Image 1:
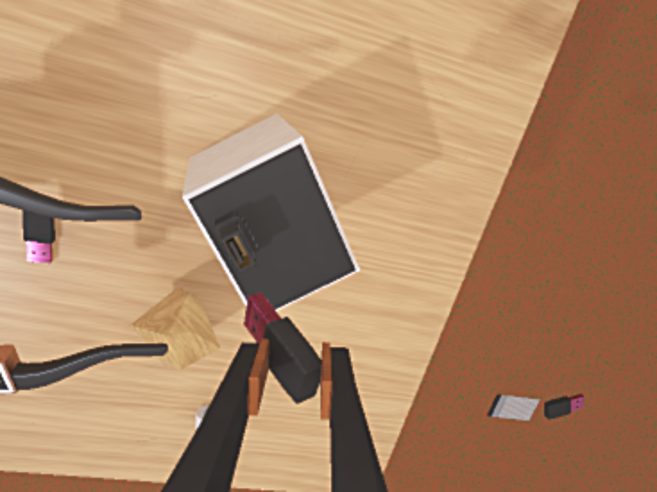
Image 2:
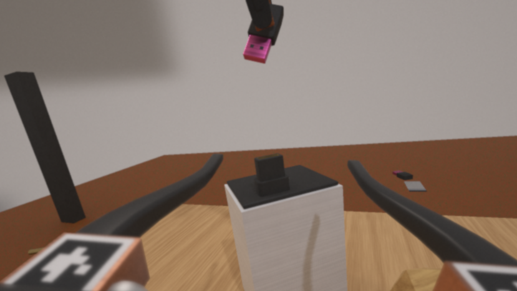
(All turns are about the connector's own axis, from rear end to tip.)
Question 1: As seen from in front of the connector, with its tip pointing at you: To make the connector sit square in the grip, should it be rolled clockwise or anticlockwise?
clockwise
